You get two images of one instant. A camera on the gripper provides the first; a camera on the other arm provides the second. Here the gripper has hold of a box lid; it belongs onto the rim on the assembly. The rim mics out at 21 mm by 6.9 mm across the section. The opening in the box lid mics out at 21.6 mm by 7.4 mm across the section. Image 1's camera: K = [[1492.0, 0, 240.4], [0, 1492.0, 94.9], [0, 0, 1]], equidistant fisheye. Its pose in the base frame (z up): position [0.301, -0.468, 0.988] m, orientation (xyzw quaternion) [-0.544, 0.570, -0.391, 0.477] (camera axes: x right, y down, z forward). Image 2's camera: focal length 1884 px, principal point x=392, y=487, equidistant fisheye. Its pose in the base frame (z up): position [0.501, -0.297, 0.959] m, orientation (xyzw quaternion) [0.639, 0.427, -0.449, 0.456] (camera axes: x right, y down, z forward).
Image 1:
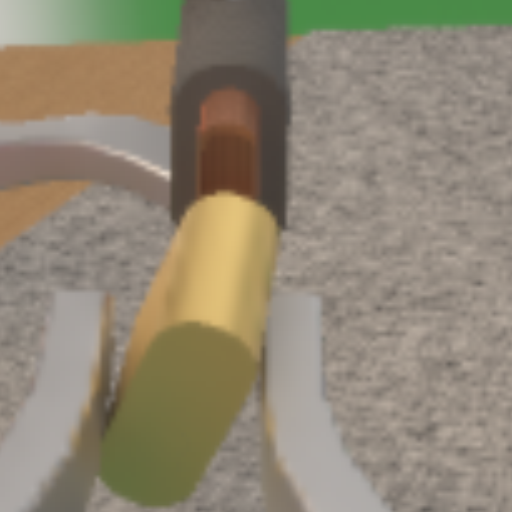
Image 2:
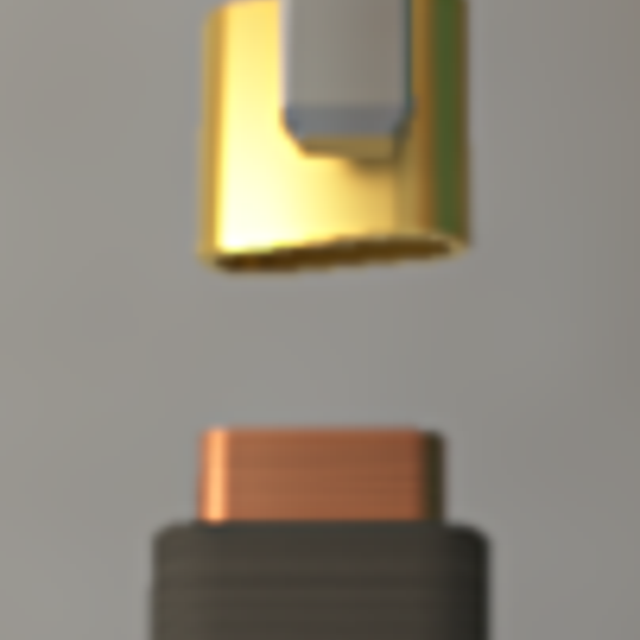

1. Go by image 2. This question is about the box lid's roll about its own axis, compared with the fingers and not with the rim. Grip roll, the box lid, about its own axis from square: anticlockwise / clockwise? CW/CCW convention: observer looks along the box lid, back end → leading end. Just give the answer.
clockwise
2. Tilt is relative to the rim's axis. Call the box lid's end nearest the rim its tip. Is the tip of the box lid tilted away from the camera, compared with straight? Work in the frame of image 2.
Yes
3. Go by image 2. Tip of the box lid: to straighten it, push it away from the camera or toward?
Toward
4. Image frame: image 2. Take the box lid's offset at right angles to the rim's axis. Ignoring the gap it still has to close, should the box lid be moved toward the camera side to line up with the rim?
No
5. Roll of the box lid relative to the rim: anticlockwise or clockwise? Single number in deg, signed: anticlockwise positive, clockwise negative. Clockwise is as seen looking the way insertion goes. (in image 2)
-22
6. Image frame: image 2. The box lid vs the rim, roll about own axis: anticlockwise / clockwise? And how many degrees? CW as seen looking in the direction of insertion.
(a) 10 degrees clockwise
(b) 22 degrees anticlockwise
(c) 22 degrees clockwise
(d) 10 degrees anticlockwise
c
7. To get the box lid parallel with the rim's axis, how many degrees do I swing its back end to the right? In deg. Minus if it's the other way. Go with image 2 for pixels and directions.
0
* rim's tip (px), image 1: x=227, y=201
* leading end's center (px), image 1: x=205, y=284
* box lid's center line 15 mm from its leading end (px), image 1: x=184, y=370
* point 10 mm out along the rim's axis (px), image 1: x=225, y=249
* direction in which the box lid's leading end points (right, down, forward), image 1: [0.12, -0.46, 0.88]
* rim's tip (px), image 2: x=322, y=439
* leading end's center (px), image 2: x=331, y=256
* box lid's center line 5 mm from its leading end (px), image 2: x=332, y=200
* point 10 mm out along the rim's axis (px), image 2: x=323, y=327
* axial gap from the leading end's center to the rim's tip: 0.016 m
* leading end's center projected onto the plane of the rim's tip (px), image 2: x=330, y=433
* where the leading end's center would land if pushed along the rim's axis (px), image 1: x=210, y=207
